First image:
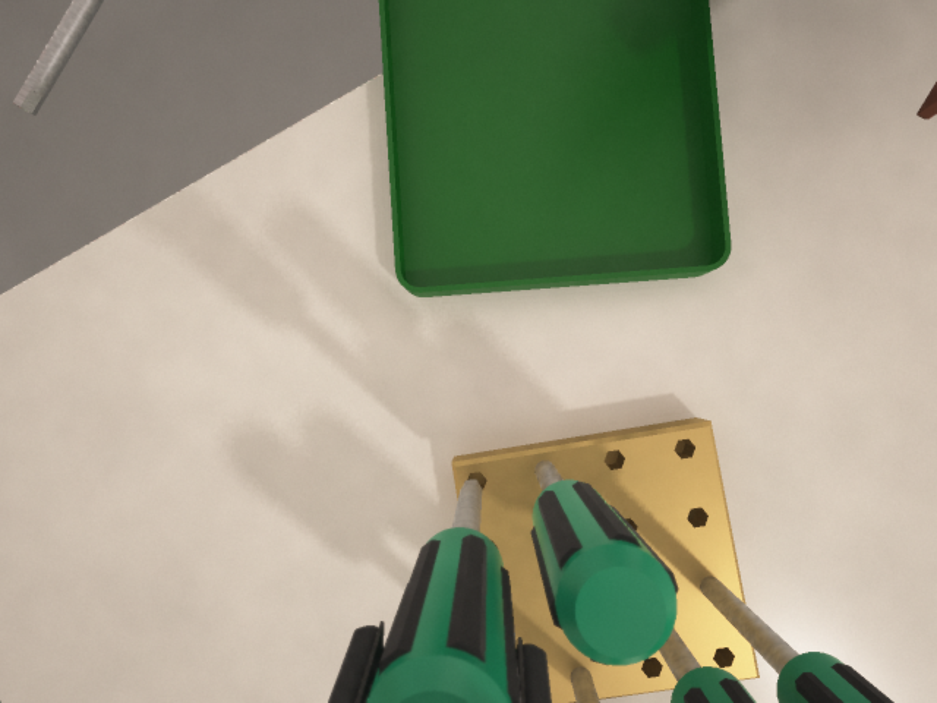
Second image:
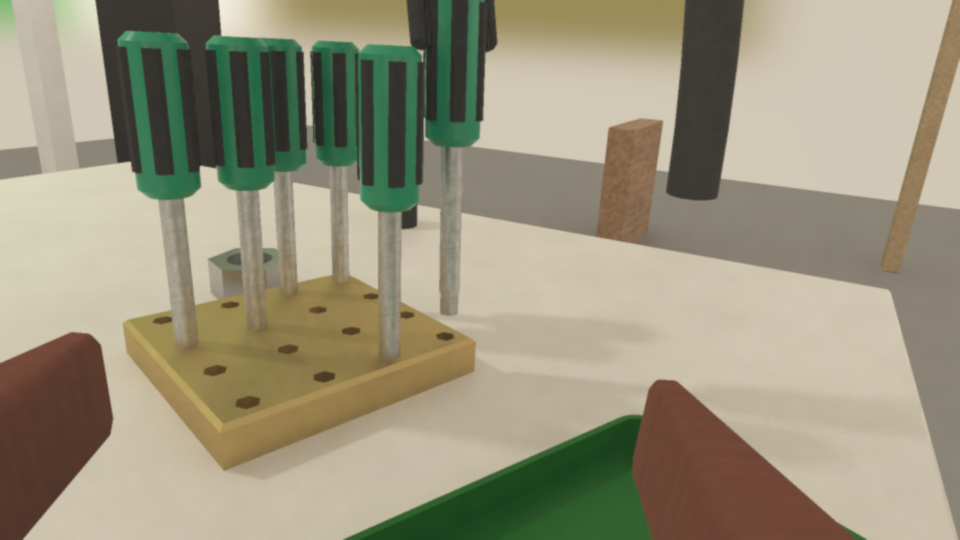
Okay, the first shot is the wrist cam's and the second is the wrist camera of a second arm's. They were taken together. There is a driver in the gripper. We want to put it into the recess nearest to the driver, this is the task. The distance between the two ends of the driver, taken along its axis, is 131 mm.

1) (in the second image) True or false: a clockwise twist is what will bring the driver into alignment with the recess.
False

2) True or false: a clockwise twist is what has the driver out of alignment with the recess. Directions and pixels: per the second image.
True

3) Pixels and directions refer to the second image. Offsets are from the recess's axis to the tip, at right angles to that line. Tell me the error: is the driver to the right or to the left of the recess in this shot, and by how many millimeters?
To the right, 1.2 millimeters

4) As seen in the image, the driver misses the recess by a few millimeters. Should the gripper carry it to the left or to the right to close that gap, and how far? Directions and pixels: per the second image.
To the left, 1.2 mm

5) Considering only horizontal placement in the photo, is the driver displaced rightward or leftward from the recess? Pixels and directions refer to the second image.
It's displaced rightward.

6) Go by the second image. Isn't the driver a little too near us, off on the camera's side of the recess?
No
